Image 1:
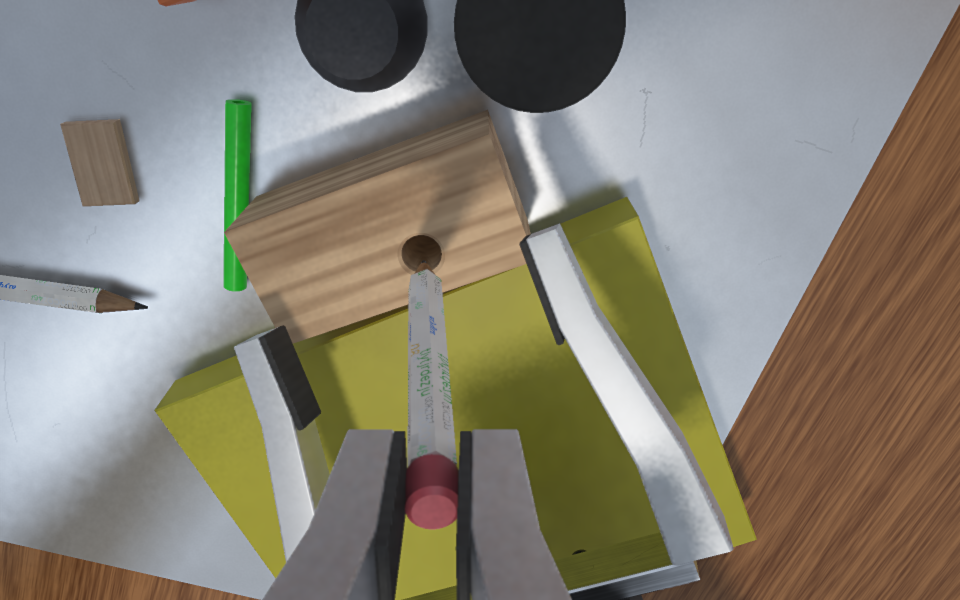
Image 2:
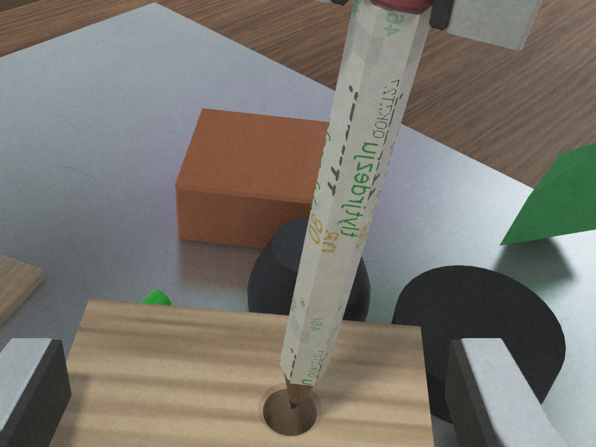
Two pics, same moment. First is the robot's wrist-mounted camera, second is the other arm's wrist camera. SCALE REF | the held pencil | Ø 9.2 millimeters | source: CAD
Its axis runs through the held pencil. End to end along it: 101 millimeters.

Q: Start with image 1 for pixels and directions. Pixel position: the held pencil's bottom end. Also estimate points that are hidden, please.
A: (423, 261)
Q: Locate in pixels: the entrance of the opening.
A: (421, 255)
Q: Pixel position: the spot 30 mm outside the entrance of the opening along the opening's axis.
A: (413, 299)
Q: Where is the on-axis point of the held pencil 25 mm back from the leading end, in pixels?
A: (425, 301)
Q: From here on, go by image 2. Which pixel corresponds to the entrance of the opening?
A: (290, 408)
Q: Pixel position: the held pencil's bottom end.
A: (293, 406)
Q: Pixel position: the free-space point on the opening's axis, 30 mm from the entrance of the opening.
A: (301, 314)
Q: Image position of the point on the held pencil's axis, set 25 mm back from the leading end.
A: (310, 336)
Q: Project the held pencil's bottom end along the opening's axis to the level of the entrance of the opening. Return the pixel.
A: (292, 413)
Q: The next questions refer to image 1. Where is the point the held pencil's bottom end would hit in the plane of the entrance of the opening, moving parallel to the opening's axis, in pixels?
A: (424, 258)
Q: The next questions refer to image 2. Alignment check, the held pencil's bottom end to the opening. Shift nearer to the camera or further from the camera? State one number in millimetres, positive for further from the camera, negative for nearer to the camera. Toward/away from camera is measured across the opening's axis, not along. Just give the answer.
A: +1.1
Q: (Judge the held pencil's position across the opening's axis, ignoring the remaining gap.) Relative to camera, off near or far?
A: Near
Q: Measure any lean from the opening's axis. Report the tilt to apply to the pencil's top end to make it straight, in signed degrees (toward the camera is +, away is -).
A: -3°
